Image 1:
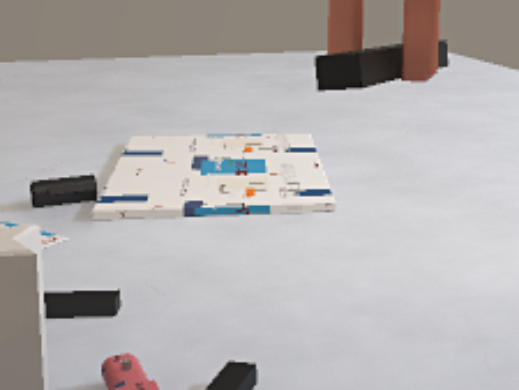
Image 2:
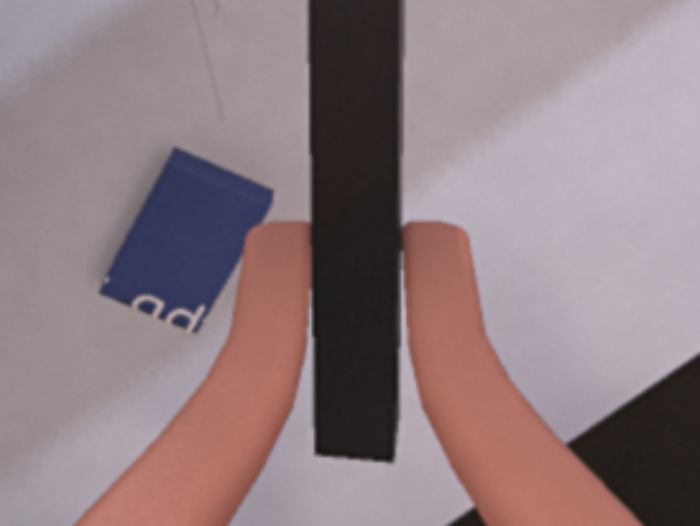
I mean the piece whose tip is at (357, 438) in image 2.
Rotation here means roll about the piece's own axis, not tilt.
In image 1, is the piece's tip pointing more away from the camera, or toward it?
toward
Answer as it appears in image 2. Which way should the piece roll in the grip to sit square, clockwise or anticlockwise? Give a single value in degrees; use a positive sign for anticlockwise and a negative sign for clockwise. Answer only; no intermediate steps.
7
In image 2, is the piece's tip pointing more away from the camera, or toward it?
away
